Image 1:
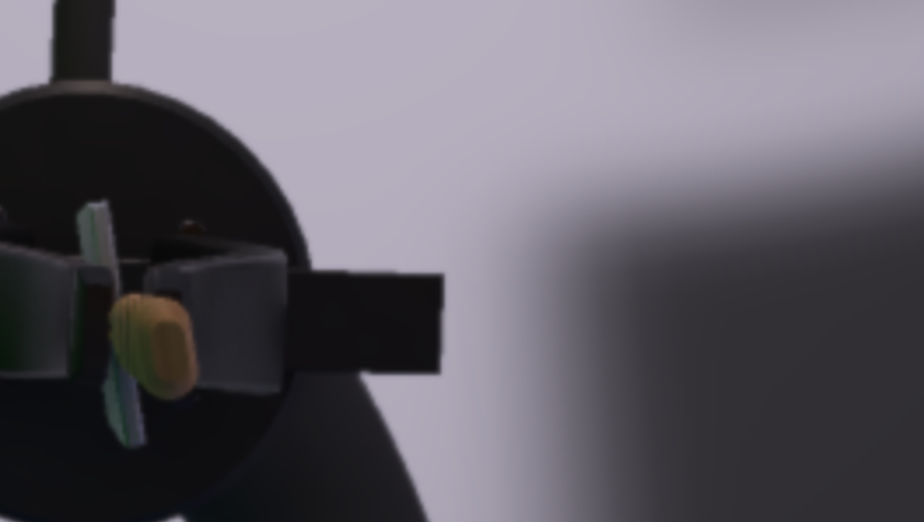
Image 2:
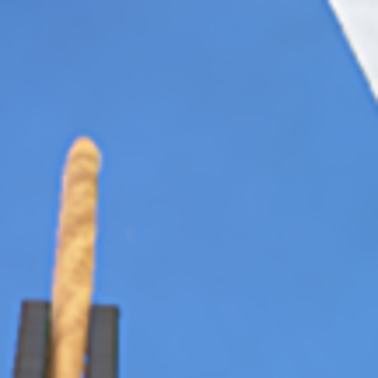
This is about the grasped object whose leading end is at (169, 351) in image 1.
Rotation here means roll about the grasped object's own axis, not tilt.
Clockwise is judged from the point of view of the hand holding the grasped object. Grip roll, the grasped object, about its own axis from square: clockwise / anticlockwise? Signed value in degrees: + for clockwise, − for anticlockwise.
12
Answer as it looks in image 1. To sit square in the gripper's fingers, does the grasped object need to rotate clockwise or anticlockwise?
clockwise
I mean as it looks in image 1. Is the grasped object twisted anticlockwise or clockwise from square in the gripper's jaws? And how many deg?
anticlockwise, 12°
